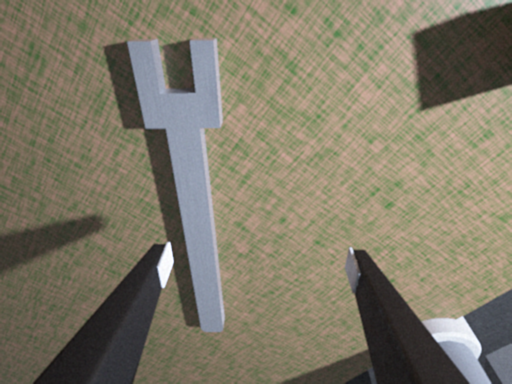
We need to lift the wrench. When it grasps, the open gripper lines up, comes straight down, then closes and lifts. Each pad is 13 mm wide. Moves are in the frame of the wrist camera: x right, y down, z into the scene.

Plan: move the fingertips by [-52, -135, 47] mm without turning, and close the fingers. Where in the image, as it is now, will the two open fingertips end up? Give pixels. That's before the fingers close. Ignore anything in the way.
[110, 24] and [242, 27]

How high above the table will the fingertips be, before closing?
5 mm

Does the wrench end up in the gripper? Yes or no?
No
